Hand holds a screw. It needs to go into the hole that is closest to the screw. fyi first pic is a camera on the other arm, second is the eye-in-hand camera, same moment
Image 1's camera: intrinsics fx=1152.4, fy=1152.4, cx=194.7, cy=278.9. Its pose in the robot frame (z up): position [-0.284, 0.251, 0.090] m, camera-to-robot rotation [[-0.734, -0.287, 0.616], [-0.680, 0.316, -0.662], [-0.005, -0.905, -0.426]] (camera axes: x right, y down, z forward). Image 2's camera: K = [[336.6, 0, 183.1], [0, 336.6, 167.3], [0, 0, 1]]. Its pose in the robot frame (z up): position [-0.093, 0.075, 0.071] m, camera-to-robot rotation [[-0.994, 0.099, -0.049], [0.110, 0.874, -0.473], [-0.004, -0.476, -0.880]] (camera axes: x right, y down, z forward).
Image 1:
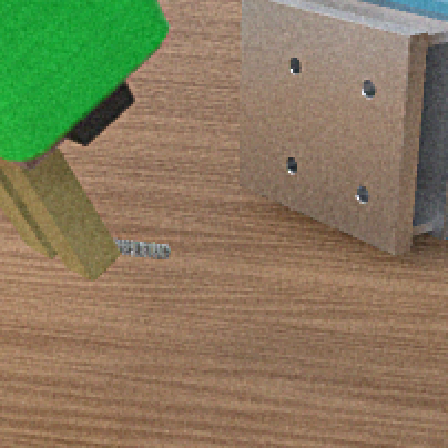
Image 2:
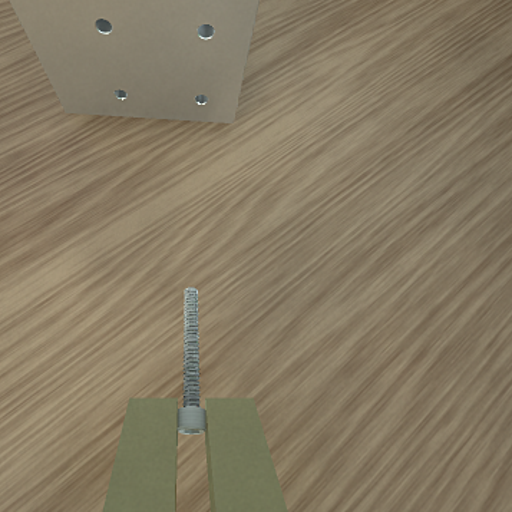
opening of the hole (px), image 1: [362, 194]
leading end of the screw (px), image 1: [166, 252]
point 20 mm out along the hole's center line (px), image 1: [309, 210]
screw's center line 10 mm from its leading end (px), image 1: [136, 249]
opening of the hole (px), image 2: [201, 99]
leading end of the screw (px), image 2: [191, 290]
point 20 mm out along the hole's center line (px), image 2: [198, 144]
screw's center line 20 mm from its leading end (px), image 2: [191, 369]
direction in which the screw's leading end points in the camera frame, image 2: [0.01, -0.65, 0.76]
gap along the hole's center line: 69.0 mm
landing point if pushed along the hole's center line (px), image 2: [203, 98]
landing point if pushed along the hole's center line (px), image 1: [364, 193]
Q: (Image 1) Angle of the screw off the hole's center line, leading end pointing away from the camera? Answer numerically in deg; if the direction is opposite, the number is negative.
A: 14
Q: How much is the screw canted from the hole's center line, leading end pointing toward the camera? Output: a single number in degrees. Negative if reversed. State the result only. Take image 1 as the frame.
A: -14
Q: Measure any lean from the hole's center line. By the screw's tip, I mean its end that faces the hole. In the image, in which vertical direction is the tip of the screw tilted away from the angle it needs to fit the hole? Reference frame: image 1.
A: Down
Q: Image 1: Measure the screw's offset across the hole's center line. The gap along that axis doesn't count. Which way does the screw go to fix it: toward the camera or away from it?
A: Away from the camera, 1.1 mm.
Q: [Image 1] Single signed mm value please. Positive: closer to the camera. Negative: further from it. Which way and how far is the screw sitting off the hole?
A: 1.1
